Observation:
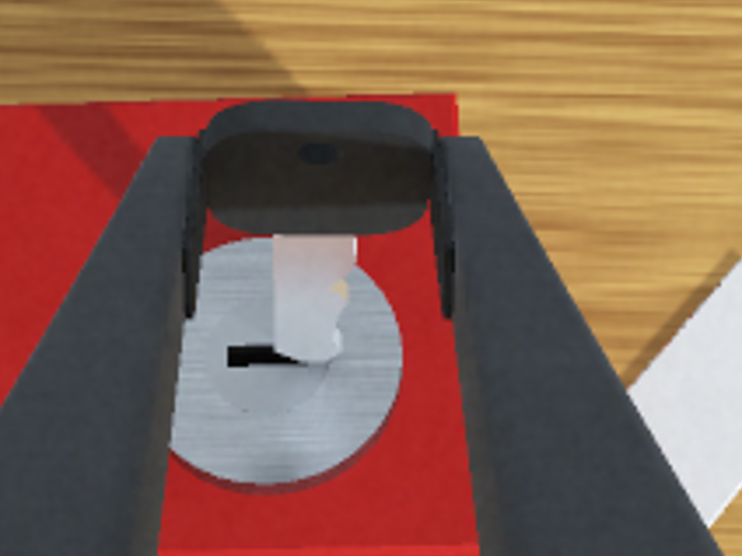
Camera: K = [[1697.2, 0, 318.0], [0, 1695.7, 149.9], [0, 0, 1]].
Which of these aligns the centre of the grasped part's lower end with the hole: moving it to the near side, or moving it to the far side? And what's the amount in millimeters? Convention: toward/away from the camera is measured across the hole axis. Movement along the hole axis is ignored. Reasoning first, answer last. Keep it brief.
Tip at (313, 353), hole at (267, 355)
Gap along the axis ≈ 1.3 mm
Pushed straight in, it lands at (313, 358)
Its miss has a component of 7.7 px to the near side
Scale that way ≈ 7.92 px/mm
Offset = 7.7 / 7.92 = 1.0 mm
So: 1.0 mm to the far side
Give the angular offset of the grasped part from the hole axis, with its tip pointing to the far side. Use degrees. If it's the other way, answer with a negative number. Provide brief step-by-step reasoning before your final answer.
If it were straight, the grasped part would be seen about 25° from end-on
It's seen about 22° from end-on
Its top leans 25 - 22 = 3° to the near side, so its tip points to the far side
So: +3
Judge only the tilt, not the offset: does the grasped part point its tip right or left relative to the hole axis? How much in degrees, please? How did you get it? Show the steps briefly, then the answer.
Tip at (313, 353)
50 mm back along its center line: (319, 139)
If it were straight, that would be at (295, 120)
The difference has a component of 21.0 px right
At about 11.19 px/mm, that's 21.0 / 11.19 = 1.9 mm
Its top leans asin(1.9 / 50) = 2° that way, so its tip points left
So: 2° left
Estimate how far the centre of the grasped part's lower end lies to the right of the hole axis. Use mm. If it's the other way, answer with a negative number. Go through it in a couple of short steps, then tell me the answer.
Tip at (313, 353), hole at (267, 355)
Gap along the axis ≈ 1.3 mm
Pushed straight in, it lands at (313, 358)
Its miss has a component of 45.7 px right
Scale that way ≈ 8.66 px/mm
Offset = 45.7 / 8.66 = 5.3 mm
So: +5.3
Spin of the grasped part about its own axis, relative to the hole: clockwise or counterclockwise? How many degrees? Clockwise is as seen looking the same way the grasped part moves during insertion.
1° clockwise
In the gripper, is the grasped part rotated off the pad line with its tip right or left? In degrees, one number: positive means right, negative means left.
-1
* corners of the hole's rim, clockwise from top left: (227, 345), (307, 344), (307, 365), (227, 366)
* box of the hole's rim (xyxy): [227, 344, 307, 366]
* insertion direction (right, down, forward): [0.03, 0.52, 0.85]
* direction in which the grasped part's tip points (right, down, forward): [-0.01, 0.49, 0.87]
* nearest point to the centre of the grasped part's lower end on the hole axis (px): (266, 350)
